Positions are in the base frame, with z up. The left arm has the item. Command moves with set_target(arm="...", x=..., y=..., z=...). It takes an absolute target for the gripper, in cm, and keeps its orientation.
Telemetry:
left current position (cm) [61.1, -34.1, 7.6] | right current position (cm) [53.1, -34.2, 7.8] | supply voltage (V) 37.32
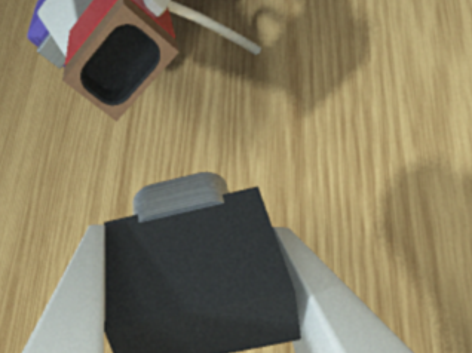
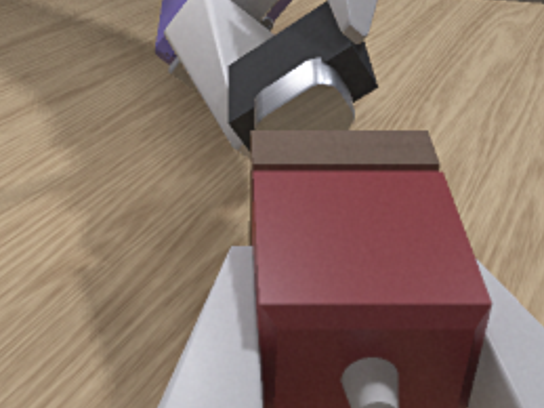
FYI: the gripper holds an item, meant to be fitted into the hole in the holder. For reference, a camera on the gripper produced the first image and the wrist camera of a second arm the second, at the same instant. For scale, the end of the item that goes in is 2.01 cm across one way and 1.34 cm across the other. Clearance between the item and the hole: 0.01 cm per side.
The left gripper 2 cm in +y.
set_target(arm="left", x=61.1, y=-32.1, z=7.6)
